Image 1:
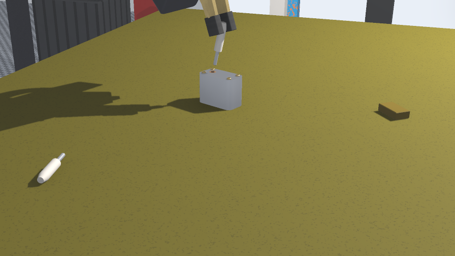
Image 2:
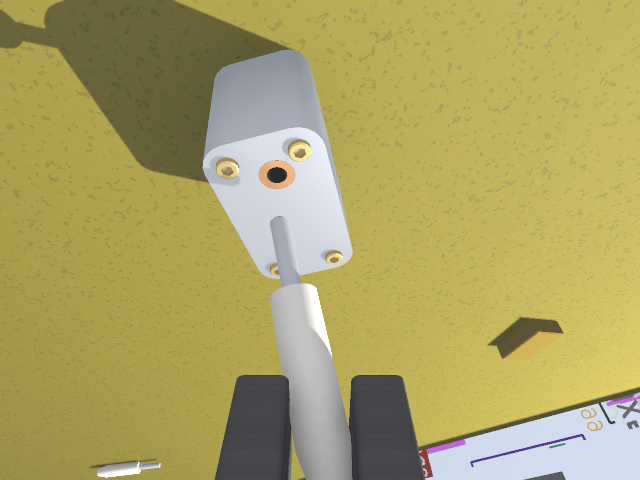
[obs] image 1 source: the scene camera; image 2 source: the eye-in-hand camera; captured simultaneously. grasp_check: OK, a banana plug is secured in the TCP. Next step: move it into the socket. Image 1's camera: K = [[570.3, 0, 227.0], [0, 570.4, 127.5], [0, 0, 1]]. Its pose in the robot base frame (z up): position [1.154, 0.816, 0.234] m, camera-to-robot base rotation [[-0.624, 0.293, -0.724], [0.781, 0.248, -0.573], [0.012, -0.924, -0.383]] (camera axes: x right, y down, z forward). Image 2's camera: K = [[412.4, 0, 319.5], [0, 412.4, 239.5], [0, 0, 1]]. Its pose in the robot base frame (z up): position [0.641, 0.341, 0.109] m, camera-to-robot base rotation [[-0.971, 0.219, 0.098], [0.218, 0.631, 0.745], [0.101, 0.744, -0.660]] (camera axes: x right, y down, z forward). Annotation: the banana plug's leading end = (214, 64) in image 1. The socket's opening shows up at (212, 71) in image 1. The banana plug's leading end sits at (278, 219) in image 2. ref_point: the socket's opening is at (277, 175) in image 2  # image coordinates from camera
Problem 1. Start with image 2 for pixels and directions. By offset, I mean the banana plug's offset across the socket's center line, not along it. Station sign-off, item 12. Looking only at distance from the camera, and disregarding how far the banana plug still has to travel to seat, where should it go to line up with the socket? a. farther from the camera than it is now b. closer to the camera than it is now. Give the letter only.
b
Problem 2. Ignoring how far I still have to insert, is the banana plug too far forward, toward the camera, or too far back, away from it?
It's too far back.
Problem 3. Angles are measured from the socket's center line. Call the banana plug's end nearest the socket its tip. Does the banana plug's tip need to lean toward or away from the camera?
It needs to lean away from the camera.
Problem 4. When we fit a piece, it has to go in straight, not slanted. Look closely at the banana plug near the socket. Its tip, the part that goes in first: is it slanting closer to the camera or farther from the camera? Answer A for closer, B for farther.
A
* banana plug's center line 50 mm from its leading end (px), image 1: (223, 24)
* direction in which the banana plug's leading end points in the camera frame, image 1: [-0.21, 0.88, 0.43]
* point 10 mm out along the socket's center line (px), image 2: (278, 205)
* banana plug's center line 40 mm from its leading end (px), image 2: (317, 413)
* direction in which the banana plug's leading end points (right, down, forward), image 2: [-0.21, -0.83, 0.51]
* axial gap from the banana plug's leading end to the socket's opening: 9.6 mm
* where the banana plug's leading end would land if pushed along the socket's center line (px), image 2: (277, 190)
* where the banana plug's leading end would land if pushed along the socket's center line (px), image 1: (214, 72)
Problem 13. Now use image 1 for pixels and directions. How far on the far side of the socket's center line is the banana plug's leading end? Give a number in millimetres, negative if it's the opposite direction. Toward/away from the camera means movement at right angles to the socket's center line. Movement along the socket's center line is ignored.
-3.8
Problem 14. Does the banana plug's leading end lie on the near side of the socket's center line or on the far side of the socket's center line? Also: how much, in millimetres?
near side, 3.8 mm
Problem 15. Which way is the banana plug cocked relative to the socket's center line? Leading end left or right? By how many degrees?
left, 11°
